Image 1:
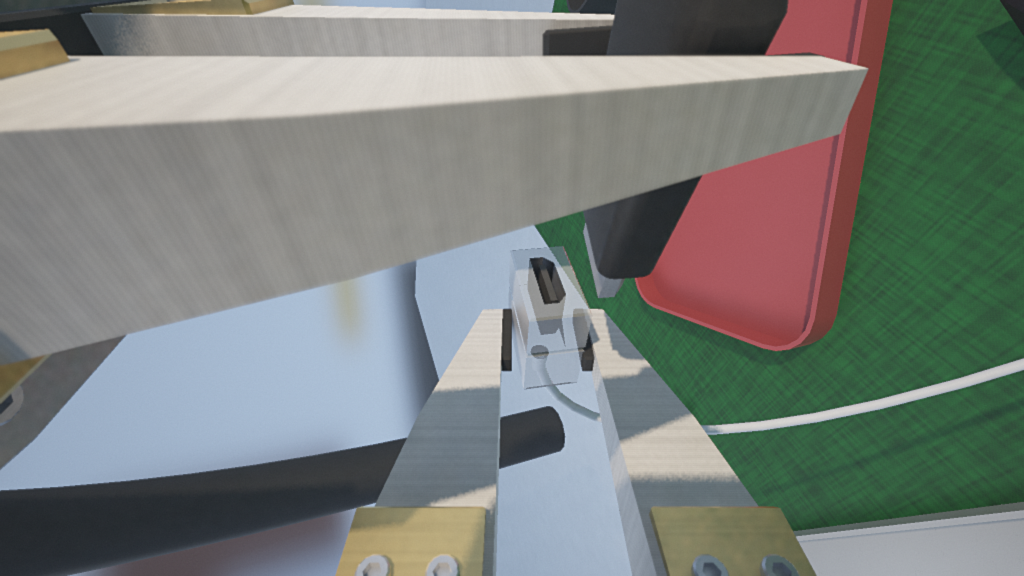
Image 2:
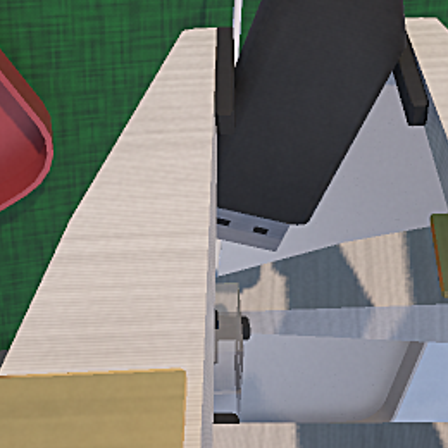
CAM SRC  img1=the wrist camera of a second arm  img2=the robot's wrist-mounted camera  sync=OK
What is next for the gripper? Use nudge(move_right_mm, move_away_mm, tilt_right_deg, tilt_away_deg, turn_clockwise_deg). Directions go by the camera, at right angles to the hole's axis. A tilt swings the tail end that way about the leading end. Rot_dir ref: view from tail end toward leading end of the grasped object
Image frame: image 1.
nudge(-9.7, 6.6, -2, 16, -4)
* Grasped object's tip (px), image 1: [602, 263]
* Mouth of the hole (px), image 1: [548, 278]
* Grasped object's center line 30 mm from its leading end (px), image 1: [652, 111]
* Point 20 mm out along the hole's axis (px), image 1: [558, 193]
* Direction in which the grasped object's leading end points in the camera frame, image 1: [0.00, 0.52, 0.85]
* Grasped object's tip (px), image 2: [233, 231]
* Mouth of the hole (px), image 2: [172, 316]
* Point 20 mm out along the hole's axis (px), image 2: [170, 227]
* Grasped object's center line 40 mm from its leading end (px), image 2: [324, 38]
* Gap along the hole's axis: 1.14 cm
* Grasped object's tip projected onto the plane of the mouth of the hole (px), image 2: [231, 279]
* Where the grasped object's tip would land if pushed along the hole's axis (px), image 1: [592, 309]
